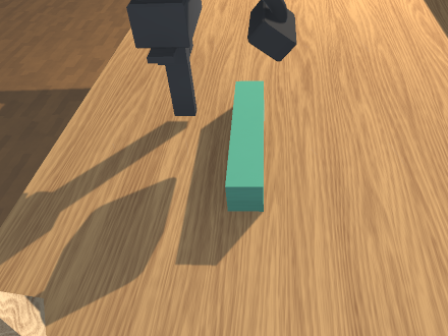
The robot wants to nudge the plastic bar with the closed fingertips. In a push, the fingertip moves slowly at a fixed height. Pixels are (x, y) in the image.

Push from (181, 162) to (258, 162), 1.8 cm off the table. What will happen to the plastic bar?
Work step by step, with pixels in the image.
In the image, it goes mostly right.
The center of mass is at (247, 137).
The push's line passes below the center of mass.
Pushing right, below the center of mass, turns it counterclockwise.
Answer: It slides, and turns counterclockwise by about 25° (seen from above).
